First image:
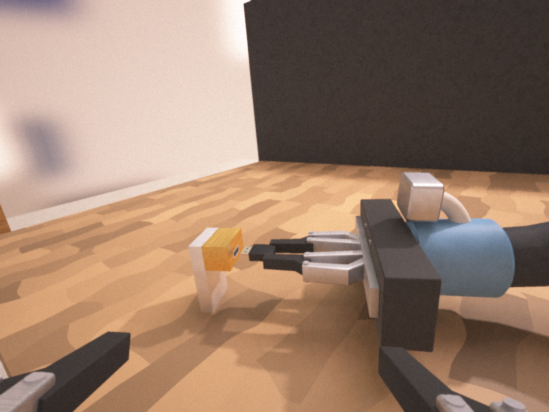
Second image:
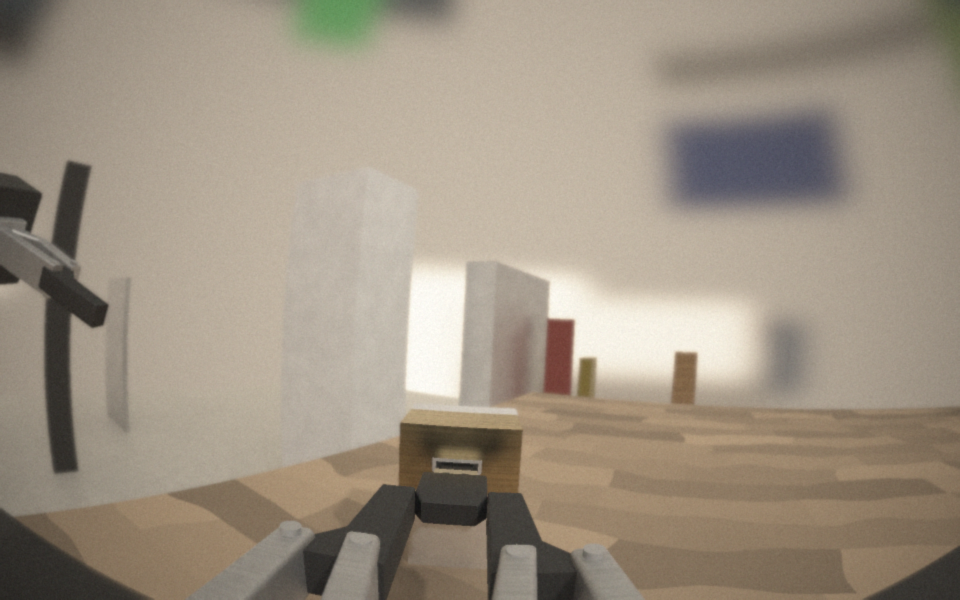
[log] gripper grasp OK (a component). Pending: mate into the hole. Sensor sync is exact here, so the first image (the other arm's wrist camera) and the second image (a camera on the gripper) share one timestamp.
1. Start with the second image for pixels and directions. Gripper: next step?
It's lined up and straight, so guide it straight in.

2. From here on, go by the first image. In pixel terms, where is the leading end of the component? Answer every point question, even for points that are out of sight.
(242, 252)

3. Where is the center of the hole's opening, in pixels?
(236, 251)

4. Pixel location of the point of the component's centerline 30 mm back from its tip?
(273, 252)

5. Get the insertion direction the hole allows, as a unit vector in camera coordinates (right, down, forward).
[-0.98, 0.02, 0.20]

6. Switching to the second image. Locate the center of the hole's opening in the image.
(456, 469)

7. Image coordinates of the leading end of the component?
(456, 475)

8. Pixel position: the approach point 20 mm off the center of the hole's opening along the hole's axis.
(453, 490)

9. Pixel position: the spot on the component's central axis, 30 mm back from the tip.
(449, 512)

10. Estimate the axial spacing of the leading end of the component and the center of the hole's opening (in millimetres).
6 mm

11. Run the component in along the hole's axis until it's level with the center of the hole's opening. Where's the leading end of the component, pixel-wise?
(457, 469)

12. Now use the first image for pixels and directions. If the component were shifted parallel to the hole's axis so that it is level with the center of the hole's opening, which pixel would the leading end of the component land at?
(236, 252)
